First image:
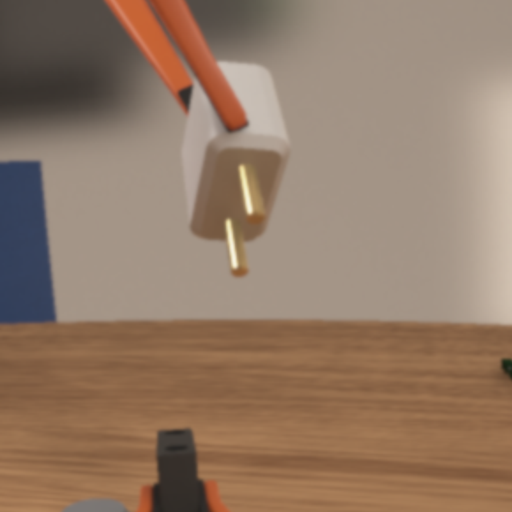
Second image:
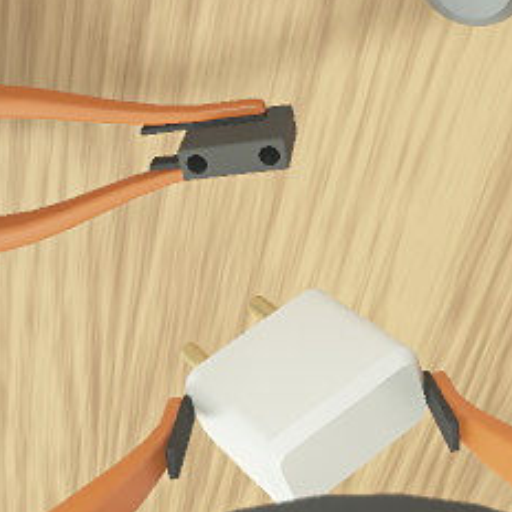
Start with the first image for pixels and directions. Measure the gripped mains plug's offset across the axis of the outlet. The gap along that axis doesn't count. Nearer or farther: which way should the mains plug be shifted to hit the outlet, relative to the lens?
Nearer
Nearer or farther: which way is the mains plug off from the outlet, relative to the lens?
Farther
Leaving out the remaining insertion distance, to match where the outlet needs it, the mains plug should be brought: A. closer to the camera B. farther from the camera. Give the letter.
A
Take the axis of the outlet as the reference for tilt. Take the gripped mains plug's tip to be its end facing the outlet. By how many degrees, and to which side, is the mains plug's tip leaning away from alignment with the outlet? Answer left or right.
2 degrees, right
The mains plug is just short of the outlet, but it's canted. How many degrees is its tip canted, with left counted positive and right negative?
-2°
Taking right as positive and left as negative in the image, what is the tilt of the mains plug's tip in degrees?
2°
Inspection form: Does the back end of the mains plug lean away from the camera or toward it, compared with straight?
The back end leans 39° away from the camera.
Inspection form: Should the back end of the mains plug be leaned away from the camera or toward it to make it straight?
The back end should be leaned 39° toward the camera.
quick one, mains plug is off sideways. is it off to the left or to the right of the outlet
to the right
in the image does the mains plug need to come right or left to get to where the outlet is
left
